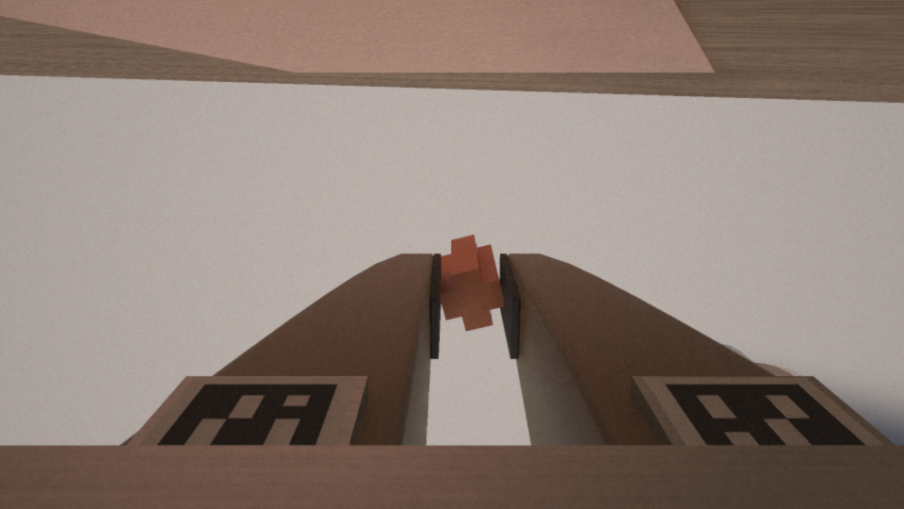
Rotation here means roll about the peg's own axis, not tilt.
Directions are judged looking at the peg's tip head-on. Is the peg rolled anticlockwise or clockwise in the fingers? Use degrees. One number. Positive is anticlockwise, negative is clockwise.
-14.1

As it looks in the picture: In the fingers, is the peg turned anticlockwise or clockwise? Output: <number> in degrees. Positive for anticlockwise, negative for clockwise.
14.1
